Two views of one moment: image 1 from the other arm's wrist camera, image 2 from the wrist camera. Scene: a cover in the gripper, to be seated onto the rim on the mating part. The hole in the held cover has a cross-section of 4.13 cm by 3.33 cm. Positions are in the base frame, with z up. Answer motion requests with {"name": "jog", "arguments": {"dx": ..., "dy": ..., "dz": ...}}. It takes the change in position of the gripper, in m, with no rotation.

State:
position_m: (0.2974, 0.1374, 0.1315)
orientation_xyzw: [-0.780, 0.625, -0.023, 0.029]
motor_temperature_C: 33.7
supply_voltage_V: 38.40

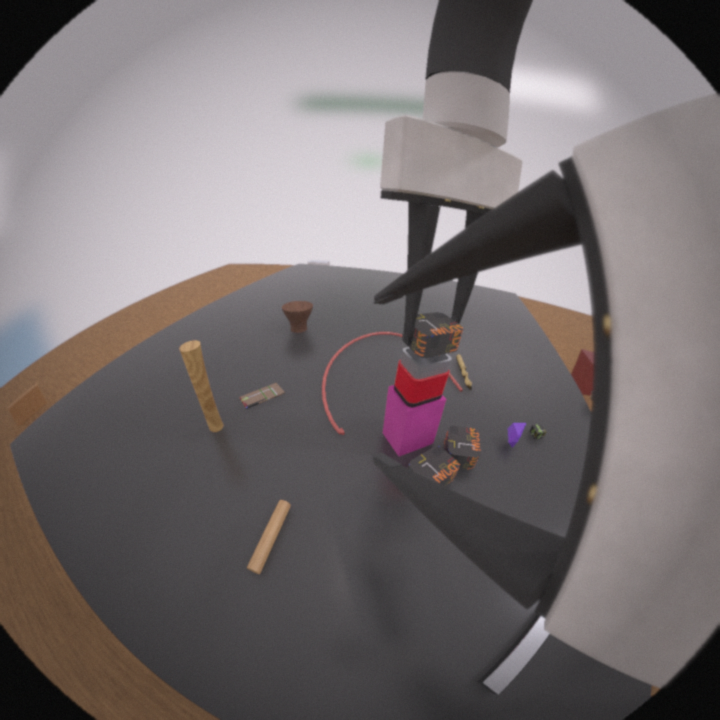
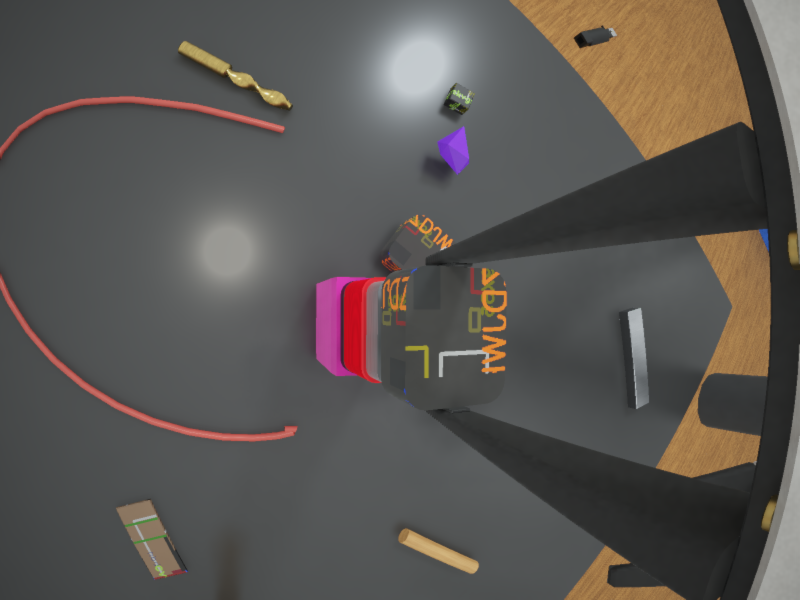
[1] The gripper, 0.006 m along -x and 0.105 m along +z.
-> {"name": "jog", "arguments": {"dx": -0.0060, "dy": 0.0000, "dz": 0.1050}}
